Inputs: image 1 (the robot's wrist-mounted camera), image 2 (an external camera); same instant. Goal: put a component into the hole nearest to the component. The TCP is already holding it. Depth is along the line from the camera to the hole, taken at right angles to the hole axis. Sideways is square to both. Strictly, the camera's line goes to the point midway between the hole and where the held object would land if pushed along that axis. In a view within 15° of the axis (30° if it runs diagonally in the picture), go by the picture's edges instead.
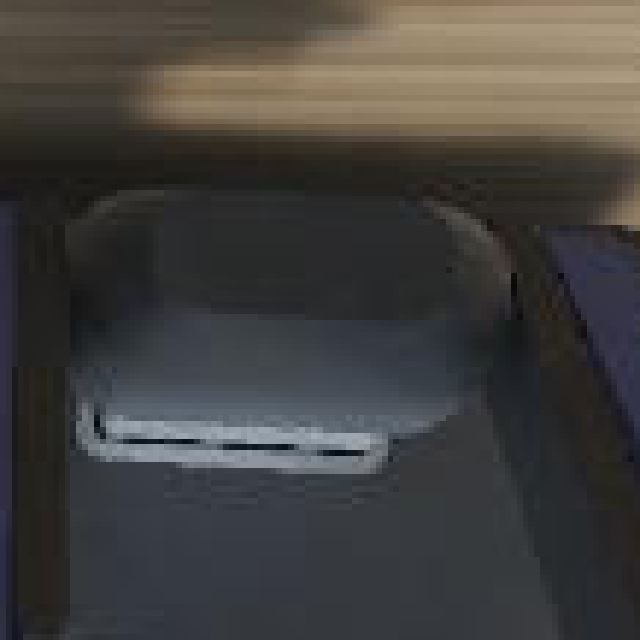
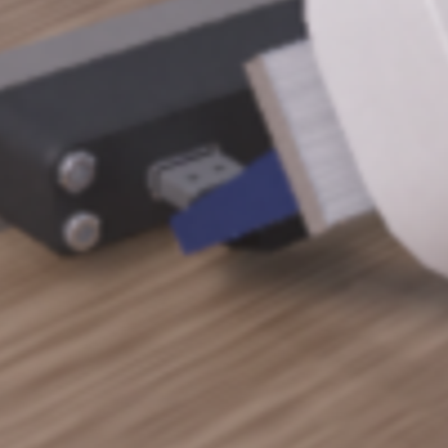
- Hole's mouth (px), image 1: (232, 395)
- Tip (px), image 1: (237, 393)
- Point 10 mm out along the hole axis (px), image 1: (250, 354)
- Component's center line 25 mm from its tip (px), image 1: (292, 278)
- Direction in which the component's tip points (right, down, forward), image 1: [0.09, 0.31, 0.95]
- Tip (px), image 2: (188, 173)
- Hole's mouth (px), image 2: (185, 171)
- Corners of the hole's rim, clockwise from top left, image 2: (153, 169), (215, 148), (217, 174), (155, 195)
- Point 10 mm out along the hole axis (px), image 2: (218, 191)
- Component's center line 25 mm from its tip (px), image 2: (273, 224)
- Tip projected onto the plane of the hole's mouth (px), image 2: (184, 171)
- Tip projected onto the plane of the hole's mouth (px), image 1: (235, 397)
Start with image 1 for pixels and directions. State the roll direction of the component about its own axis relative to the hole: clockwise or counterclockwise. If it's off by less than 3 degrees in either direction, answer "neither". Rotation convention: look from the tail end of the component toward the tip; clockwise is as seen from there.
neither
